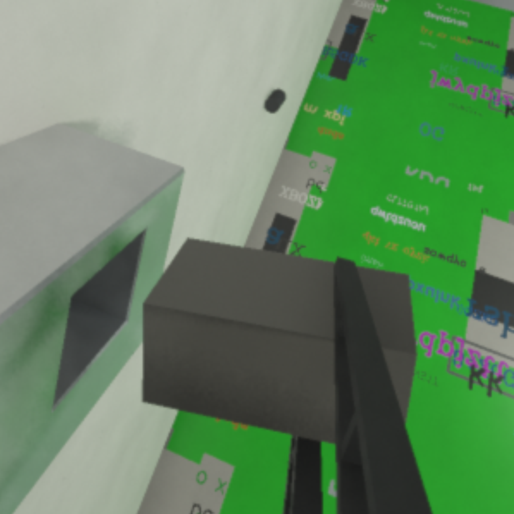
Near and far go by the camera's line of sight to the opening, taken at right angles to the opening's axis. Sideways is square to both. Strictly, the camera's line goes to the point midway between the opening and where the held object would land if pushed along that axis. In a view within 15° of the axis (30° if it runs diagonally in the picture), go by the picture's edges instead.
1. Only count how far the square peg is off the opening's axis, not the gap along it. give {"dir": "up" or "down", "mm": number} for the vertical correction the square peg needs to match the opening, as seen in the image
{"dir": "down", "mm": 5.2}
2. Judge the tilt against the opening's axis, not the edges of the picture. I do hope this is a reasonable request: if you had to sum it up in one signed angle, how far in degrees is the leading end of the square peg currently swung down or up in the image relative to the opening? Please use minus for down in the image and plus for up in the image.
-9.8°
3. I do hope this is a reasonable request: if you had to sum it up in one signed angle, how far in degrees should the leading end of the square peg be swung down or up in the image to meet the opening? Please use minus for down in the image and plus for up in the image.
+9.8°
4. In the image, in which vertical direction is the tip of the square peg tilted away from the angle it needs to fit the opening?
Down
